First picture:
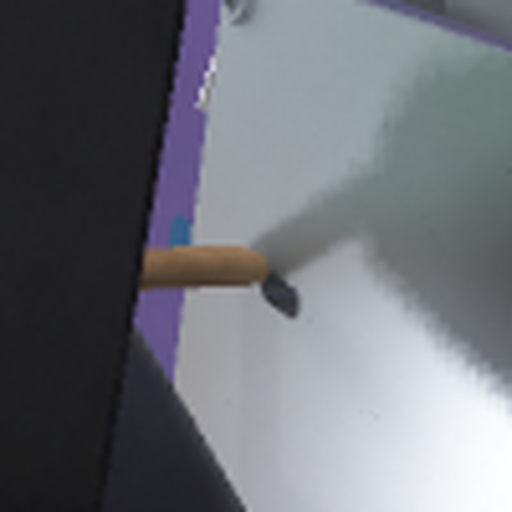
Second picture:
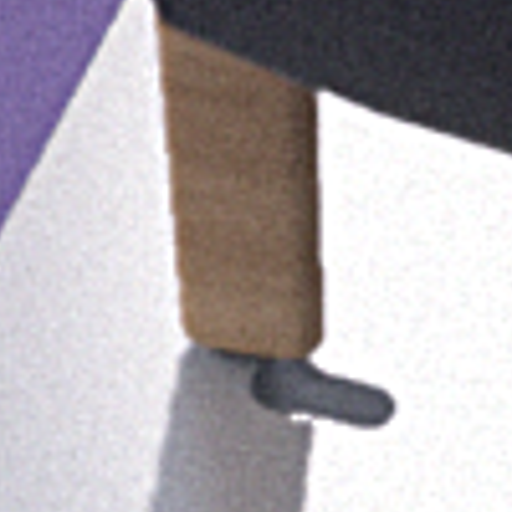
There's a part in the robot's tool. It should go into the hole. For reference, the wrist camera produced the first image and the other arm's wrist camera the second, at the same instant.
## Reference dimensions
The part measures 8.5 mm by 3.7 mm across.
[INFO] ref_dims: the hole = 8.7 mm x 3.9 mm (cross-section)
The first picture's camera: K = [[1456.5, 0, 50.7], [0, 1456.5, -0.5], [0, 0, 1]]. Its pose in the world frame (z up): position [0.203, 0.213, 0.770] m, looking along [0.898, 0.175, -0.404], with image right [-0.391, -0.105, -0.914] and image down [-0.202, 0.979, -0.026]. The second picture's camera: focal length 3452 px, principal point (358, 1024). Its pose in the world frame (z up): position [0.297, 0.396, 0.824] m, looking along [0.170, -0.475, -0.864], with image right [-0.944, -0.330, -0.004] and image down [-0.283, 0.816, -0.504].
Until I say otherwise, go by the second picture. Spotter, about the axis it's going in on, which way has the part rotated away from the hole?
Counterclockwise

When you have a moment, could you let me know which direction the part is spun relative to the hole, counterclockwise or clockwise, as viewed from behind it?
Counterclockwise

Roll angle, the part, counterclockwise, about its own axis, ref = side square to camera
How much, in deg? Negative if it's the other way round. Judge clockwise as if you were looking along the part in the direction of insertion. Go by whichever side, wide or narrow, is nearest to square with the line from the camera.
-15

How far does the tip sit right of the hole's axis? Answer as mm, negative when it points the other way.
-3.9

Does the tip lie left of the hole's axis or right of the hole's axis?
left

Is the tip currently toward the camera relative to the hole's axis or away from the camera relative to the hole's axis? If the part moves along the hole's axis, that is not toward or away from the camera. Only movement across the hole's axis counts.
away

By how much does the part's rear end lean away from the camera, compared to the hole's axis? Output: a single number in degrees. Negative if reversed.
0

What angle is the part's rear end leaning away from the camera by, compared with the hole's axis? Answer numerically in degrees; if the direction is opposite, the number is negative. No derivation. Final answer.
0
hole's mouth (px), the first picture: (279, 294)
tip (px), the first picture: (252, 264)
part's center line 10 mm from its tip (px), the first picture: (180, 267)
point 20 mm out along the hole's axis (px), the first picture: (130, 304)
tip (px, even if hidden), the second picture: (254, 334)
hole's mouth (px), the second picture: (324, 396)
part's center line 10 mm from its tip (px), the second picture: (247, 208)
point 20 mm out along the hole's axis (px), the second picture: (319, 139)
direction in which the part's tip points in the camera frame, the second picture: [0.01, 0.51, 0.86]
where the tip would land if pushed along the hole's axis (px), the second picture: (254, 348)
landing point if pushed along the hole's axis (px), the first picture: (260, 263)

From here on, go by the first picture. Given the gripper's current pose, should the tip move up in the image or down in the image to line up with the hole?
down
